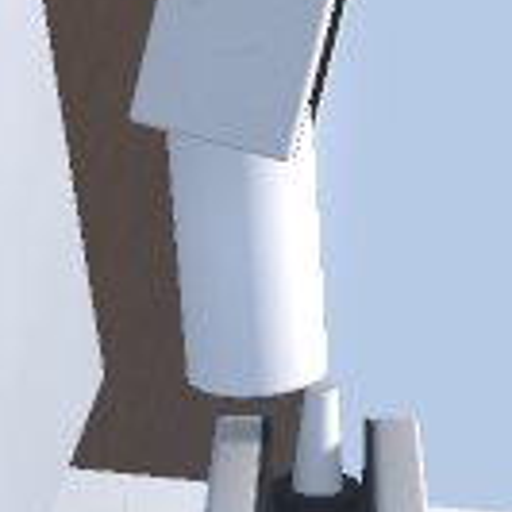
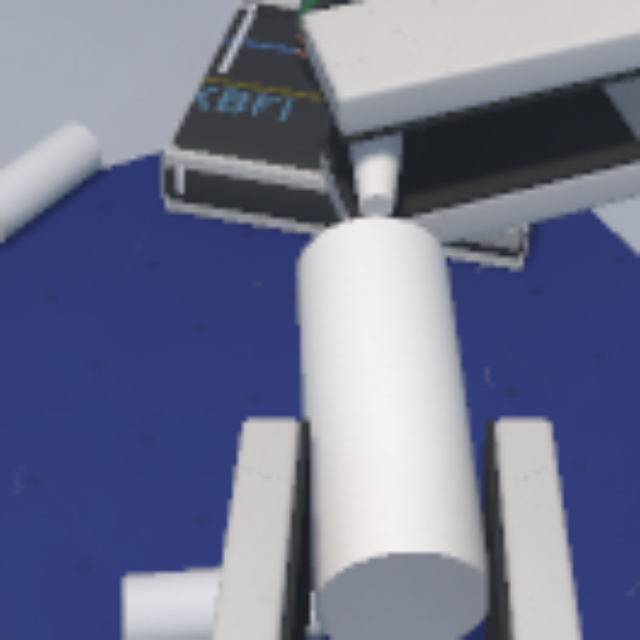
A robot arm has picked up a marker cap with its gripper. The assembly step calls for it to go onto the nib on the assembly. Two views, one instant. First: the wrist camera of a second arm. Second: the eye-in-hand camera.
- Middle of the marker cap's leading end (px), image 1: [257, 373]
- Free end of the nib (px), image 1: [321, 387]
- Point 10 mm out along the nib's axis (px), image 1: [324, 296]
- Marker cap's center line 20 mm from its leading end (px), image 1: [244, 194]
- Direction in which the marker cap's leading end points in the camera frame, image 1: [0.06, 0.98, 0.19]
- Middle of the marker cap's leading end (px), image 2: [372, 268]
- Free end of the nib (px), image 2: [376, 207]
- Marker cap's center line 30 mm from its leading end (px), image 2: [394, 512]
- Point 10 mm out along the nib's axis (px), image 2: [376, 274]
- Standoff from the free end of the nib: 0.1 cm
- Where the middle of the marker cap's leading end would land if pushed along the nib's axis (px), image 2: [372, 262]
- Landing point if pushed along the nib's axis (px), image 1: [257, 381]

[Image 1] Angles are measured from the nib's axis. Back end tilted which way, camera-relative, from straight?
Toward the camera.

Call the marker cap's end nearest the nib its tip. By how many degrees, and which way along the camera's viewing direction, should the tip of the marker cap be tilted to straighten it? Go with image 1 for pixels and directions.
3° toward the camera

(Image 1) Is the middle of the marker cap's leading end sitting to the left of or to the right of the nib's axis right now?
Left

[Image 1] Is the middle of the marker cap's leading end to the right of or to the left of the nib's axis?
Left

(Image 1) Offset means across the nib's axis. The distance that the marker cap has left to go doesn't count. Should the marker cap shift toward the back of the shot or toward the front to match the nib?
Toward the front

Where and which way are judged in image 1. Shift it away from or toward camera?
Toward
